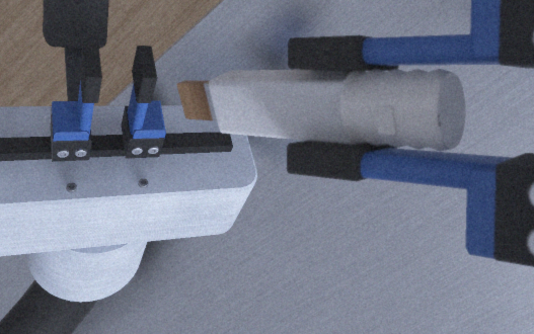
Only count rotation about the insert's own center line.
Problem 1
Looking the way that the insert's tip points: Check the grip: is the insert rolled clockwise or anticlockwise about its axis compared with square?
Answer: Anticlockwise
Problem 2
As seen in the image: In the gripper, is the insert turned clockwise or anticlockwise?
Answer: Anticlockwise
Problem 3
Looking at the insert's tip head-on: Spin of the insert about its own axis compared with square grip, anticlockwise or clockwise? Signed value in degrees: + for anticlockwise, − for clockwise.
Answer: -19
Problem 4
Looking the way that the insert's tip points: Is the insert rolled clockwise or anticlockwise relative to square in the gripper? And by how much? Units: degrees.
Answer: Anticlockwise, 19 degrees
